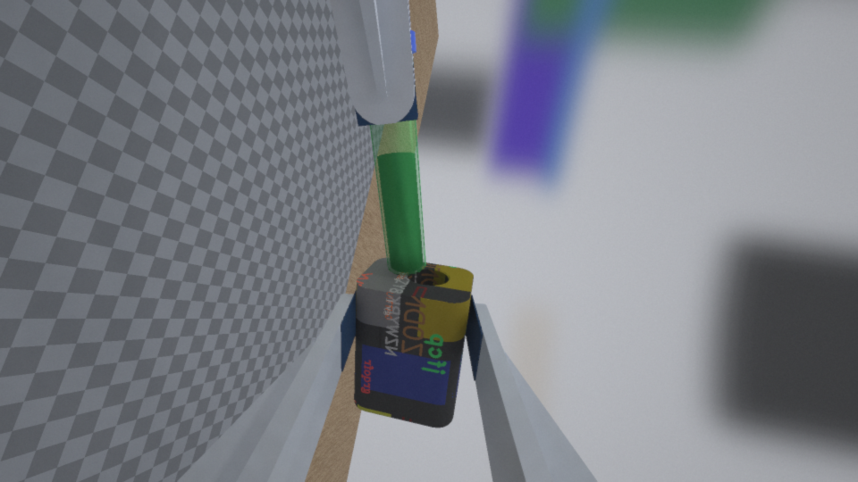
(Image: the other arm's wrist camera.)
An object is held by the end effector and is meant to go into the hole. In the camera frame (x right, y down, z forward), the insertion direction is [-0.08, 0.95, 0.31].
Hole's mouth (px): (428,275)
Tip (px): (407,266)
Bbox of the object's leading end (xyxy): [389, 258, 424, 275]
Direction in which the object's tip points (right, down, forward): [0.06, 0.90, 0.43]
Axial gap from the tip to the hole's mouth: 2.6 mm
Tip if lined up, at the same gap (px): (428,270)
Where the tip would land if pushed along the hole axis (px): (406,271)
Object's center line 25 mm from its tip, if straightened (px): (411,213)

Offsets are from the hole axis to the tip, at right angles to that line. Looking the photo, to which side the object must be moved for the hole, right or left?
Right

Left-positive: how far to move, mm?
-9.9 mm

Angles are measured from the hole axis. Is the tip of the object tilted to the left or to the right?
The tip is tilted to the right.

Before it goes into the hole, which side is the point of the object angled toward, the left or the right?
It's angled toward the right.

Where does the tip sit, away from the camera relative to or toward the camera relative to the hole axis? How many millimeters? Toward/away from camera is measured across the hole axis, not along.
2.6 mm away

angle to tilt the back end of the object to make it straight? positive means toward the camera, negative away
-7.1°
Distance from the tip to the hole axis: 10.2 mm
